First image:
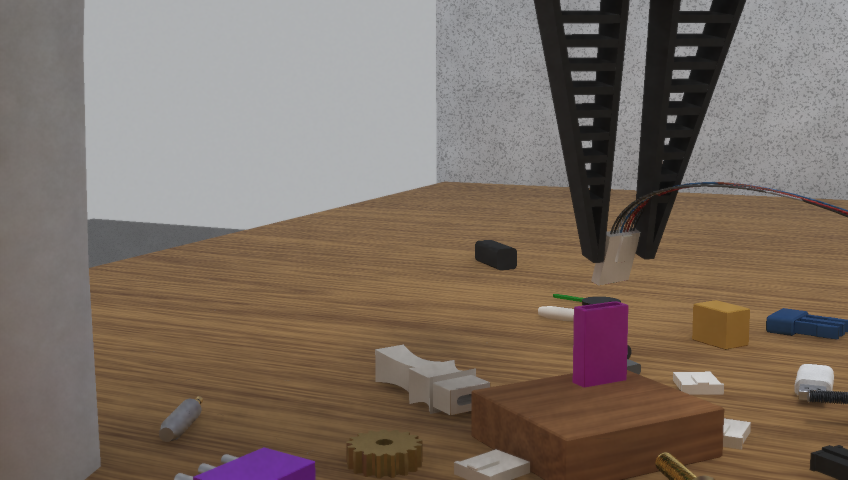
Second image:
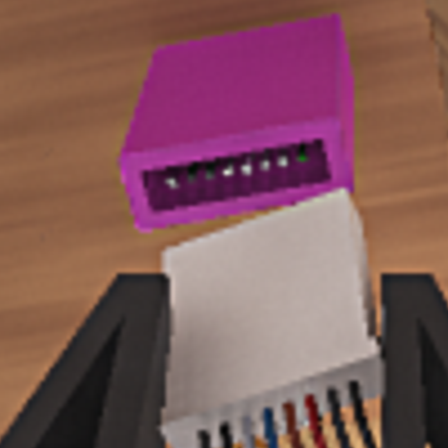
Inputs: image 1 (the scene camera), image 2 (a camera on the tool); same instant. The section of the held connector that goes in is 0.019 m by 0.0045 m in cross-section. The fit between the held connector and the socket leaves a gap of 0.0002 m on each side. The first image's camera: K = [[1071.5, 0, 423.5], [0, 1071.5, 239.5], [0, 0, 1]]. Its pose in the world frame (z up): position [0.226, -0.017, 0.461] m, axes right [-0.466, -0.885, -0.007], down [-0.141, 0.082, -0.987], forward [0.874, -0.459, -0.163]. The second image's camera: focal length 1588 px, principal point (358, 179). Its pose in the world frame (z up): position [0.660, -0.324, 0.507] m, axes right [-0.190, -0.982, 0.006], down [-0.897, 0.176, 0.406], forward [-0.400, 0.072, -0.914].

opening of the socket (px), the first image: (601, 305)
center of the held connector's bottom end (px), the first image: (609, 281)
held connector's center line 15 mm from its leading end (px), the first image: (617, 249)
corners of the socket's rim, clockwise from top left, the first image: (579, 307), (615, 302), (622, 304), (586, 309)
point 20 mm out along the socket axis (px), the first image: (602, 260)
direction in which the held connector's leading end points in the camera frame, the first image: [-0.16, 0.91, 0.38]
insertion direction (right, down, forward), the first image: [0.01, 0.99, 0.16]
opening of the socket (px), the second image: (236, 176)
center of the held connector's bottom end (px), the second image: (262, 232)
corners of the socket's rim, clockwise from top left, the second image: (139, 171), (322, 138), (332, 181), (151, 213)
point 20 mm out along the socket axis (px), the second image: (222, 263)
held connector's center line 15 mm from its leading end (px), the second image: (271, 341)
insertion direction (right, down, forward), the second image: [-0.01, -0.41, 0.91]
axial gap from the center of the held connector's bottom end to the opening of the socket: 11.0 mm
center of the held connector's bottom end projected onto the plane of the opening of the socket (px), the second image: (267, 186)
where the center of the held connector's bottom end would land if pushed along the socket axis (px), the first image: (609, 305)
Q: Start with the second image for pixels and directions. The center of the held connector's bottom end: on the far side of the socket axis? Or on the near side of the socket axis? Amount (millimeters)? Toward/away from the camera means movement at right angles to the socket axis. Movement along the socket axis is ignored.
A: 0.7 mm to the far side
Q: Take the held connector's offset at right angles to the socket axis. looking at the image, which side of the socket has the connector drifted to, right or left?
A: right
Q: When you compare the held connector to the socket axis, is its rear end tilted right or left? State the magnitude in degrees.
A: 8° right
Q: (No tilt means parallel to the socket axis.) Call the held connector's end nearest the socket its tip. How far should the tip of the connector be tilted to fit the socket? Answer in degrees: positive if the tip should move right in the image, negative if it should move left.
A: +8°
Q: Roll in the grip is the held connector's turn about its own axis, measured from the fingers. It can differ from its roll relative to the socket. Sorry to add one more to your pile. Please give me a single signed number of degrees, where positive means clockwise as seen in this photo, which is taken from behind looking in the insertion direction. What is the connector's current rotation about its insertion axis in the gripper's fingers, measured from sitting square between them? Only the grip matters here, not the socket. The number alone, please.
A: -20
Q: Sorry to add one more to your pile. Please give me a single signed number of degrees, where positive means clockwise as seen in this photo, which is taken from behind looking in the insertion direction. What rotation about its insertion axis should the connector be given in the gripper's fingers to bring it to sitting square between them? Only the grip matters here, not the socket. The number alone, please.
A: 20
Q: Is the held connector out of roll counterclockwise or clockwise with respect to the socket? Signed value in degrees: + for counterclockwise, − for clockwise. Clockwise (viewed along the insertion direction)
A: +10
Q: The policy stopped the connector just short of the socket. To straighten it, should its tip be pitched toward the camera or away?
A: Its tip should be pitched away from the camera.
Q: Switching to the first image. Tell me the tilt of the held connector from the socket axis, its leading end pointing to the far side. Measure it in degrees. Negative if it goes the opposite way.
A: +11
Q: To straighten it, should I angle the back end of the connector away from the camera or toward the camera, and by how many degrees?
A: Away from the camera, 11 degrees
